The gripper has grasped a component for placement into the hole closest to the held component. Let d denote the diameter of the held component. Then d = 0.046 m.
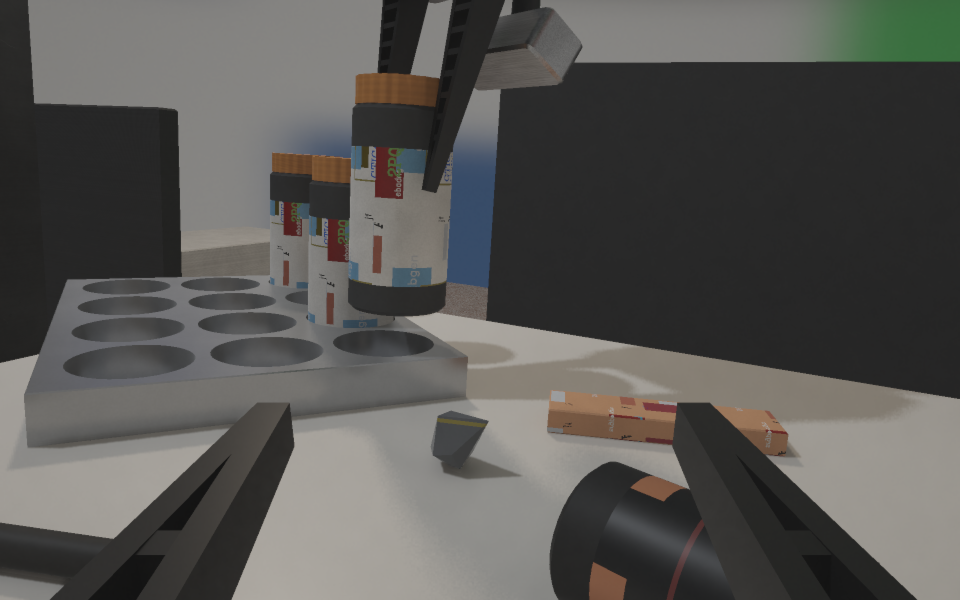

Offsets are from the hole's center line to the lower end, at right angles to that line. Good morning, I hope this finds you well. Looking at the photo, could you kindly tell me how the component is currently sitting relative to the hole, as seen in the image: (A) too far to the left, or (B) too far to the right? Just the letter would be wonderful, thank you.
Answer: B
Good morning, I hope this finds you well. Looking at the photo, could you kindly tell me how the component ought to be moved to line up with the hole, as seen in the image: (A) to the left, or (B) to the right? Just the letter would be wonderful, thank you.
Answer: A
